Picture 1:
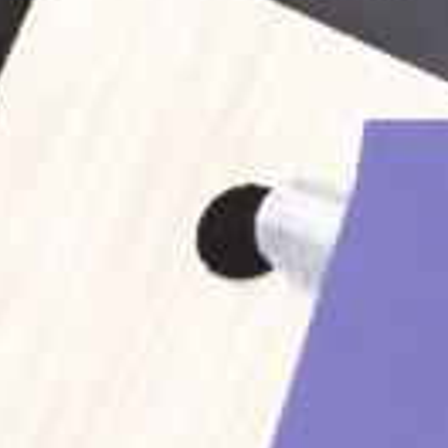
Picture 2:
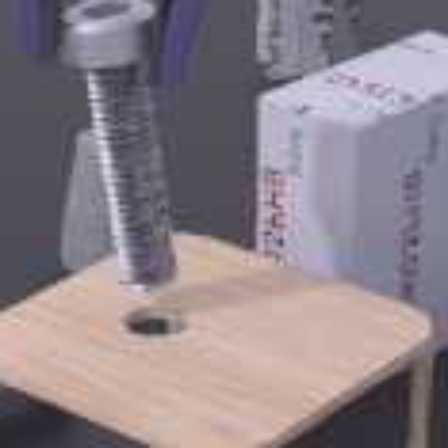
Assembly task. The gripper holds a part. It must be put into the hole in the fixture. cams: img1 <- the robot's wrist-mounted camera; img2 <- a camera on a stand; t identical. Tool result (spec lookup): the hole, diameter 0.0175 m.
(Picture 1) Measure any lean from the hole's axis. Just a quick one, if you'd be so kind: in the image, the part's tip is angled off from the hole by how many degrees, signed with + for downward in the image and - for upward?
+7.3°
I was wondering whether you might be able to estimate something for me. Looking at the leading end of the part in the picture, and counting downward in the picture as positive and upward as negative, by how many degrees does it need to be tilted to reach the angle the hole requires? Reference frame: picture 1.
-7.3°
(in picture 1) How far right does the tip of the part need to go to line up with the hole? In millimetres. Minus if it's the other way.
-7.2
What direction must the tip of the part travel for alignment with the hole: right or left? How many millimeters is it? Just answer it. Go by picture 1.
7.2 mm left
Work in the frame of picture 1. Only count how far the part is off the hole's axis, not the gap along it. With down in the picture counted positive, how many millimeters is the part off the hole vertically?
-3.4 mm
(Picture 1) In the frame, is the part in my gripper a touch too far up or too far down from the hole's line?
up
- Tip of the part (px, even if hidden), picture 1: (304, 226)
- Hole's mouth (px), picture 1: (249, 236)
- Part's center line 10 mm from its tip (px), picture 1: (319, 235)
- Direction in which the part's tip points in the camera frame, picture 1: [-0.31, -0.11, 0.95]
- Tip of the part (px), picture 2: (149, 279)
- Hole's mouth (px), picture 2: (156, 320)
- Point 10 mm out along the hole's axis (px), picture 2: (155, 287)
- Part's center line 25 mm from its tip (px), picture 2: (135, 194)
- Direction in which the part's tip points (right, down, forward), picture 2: [0.15, 0.87, 0.47]
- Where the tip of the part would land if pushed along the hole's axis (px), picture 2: (150, 307)
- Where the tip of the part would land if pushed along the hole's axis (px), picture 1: (291, 212)
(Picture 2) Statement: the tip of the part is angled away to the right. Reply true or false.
true
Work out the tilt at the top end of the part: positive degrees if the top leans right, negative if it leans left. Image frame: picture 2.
-7.2°
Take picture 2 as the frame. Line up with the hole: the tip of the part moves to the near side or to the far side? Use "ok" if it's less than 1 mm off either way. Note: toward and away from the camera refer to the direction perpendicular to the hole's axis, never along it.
Near side
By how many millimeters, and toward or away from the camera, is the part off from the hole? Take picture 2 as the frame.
7.8 mm away from the camera.
